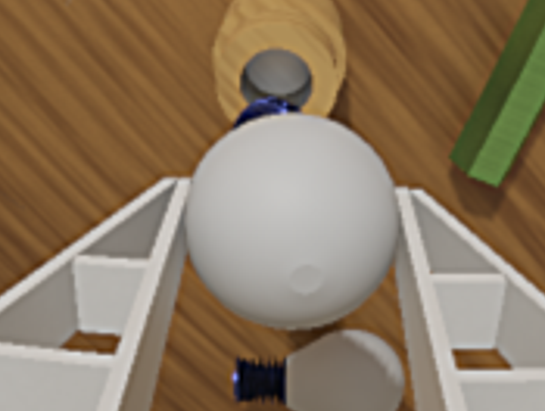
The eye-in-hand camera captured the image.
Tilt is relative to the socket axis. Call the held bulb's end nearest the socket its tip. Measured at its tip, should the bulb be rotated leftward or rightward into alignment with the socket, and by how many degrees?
Rightward, 7.9°

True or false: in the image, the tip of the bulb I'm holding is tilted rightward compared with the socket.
False

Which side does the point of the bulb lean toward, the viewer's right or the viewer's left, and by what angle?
The viewer's left, 7.9°
